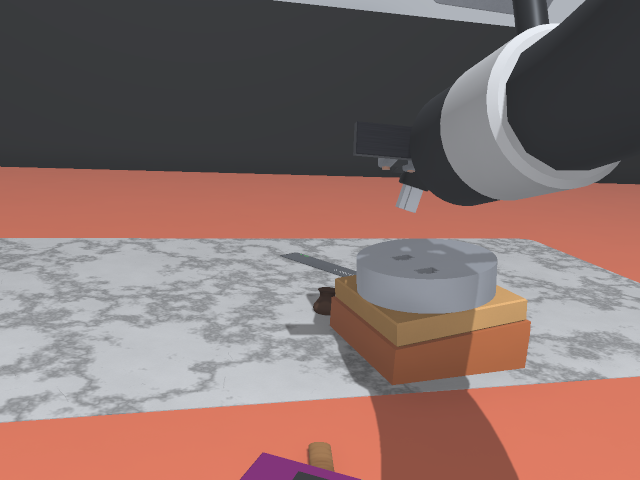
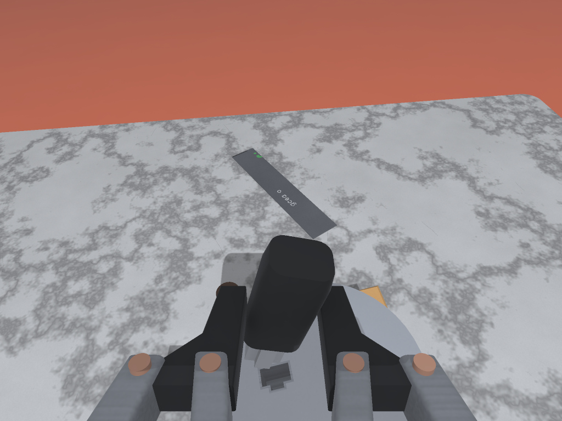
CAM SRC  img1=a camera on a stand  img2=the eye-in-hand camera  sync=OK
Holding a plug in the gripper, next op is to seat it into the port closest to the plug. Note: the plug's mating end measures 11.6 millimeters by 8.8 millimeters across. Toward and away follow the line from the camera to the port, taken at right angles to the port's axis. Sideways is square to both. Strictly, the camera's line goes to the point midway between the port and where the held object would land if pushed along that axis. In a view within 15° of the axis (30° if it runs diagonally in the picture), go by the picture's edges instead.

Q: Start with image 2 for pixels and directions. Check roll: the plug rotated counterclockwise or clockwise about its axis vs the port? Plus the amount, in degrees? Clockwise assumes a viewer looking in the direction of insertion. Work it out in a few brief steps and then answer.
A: Across its tip, its midline runs from (245,350) to (279,353)
Matched to the port, that would run from (245,353) to (278,350)
So it's rolled about 11° clockwise
Answer: 11° clockwise

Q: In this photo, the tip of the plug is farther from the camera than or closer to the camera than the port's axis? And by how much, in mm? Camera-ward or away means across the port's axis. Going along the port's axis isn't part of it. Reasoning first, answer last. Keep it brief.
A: Image 2: tip at (262,352), port at (275,374)
Image 1: tip at (405,209), port at (402,257)
Let g be the gap along the axis, d the offset away from image 2's camera, and s the offset to the right in image 2
s ≈ -0.9 mm
In image 2 it looks 8.1 mm out along the axis: 0.35 g + 0.94 d + 0.01 s = 8.1
In image 1 it looks 29.9 mm out along the axis: 0.96 g + 0.21 d + 0.2 s = 29.9
Solving: g = 32.1 mm, d = -3.3 mm
Answer: 3.3 mm closer

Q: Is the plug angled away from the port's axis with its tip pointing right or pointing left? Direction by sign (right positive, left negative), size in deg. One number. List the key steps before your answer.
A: Tip at (262,352)
30 mm back along its center line: (283,302)
If it were straight, that would be at (242,309)
The difference has a component of 40.1 px right
At about 3.67 px/mm, that's 40.1 / 3.67 = 10.9 mm
Its tail end leans asin(10.9 / 30) = 21° that way, so its tip points left
Answer: -21
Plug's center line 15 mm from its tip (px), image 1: (413,187)
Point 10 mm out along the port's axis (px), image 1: (402,242)
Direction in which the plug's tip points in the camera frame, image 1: [-0.31, 0.94, 0.11]
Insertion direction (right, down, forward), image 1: [0.03, 0.96, 0.26]
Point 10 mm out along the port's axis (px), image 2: (271,365)
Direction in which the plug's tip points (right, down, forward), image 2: [-0.23, 0.72, 0.65]
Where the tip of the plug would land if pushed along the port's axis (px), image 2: (277,383)
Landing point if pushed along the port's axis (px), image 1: (405,258)
